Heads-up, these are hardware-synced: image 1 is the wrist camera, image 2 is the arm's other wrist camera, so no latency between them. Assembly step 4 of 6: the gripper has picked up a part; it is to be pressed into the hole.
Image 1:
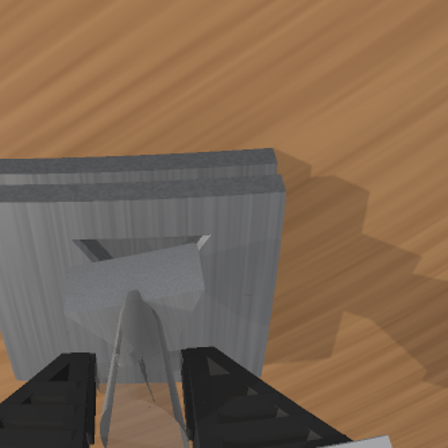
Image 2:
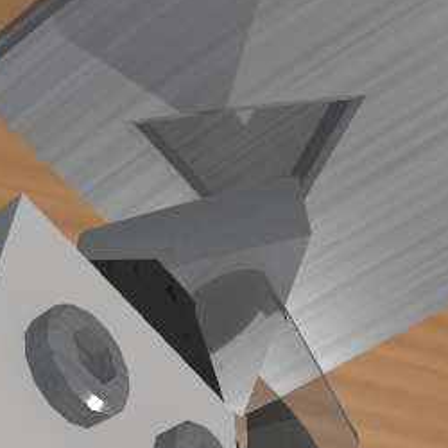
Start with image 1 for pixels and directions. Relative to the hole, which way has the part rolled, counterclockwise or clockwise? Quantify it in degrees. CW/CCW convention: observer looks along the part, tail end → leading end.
counterclockwise, 10 degrees
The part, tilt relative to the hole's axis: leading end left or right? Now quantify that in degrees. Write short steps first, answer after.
Leading end at (140, 279)
30 mm back along its center line: (145, 399)
If it were straight, that would be at (134, 402)
The difference has a component of 10.1 px right
At about 6.01 px/mm, that's 10.1 / 6.01 = 1.7 mm
Its tail end leans asin(1.7 / 30) = 3° that way, so its leading end points left
=> left, 3 degrees
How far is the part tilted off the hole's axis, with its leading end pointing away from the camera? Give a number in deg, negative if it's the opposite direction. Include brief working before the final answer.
If it were straight, the part would be seen about 46° from end-on
It's seen about 45° from end-on
Its tail end leans 46 - 45 = 1° closer to the camera, so its leading end points farther from the camera
=> 1
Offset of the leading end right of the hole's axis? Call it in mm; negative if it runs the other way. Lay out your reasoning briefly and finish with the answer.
Leading end at (140, 279), hole at (142, 266)
Gap along the axis ≈ 12.0 mm
Pushed straight in, it lands at (141, 240)
Its miss has a component of 1.7 px left
Scale that way ≈ 4.5 px/mm
Offset = 1.7 / 4.5 = 0.4 mm
=> -0.4
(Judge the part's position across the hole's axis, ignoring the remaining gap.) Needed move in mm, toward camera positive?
-8.0 mm
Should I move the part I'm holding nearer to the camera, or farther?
I should move it farther.
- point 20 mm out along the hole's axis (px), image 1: (140, 333)
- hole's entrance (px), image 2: (249, 167)
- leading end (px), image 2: (204, 251)
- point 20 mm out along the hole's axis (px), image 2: (270, 257)
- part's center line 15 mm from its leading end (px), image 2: (206, 330)
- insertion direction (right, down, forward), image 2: [-0.06, -0.73, 0.69]
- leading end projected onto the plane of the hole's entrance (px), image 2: (198, 199)
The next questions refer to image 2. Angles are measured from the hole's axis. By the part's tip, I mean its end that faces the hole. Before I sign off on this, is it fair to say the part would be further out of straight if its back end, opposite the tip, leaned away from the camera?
No
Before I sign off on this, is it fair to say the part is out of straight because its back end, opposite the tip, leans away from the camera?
No
